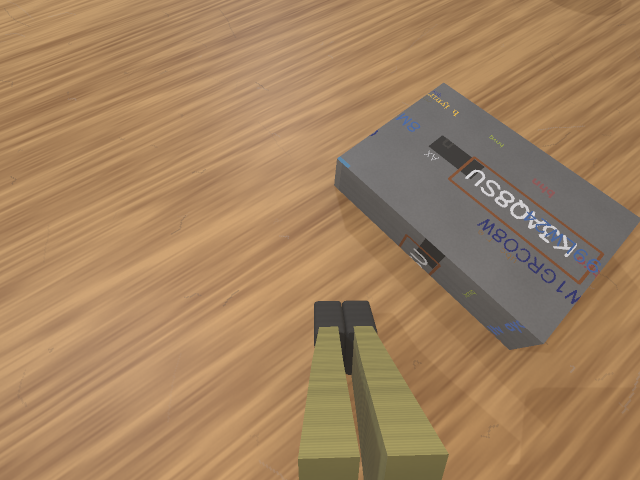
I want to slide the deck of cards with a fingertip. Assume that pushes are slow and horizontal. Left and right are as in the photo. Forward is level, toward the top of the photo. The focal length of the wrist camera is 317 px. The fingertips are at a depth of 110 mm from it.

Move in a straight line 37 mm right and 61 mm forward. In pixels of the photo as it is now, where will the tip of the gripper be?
(423, 176)

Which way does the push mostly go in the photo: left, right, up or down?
up

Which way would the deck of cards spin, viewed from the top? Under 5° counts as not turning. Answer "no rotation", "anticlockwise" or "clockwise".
clockwise

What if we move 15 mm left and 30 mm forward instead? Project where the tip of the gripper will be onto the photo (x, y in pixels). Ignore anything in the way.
(300, 242)

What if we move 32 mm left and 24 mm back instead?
(241, 398)

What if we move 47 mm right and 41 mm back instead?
(504, 461)

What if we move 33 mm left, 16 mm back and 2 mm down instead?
(242, 371)

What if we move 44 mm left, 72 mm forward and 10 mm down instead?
(240, 167)
